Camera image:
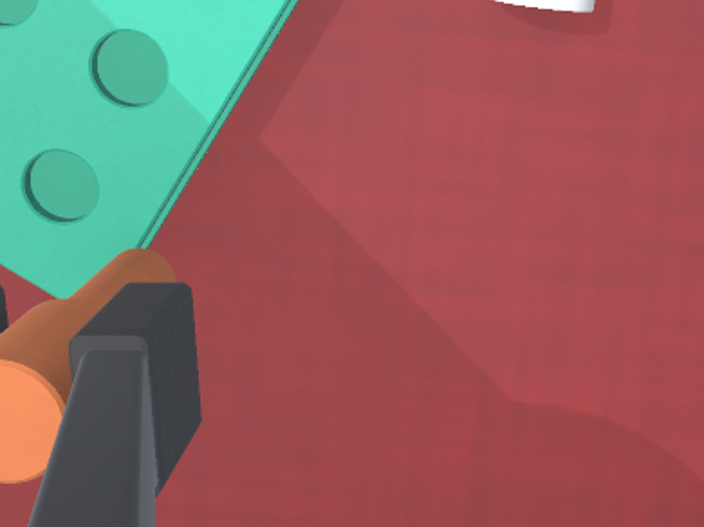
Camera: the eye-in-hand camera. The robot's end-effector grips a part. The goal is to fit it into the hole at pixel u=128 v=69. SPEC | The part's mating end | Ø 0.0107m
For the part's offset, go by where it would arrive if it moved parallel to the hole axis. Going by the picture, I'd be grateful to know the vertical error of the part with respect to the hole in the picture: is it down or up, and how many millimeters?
Down, 32.4 mm
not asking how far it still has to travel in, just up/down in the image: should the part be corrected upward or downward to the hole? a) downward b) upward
b
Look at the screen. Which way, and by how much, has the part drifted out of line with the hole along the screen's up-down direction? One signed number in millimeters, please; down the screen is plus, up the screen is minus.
+32.4 mm
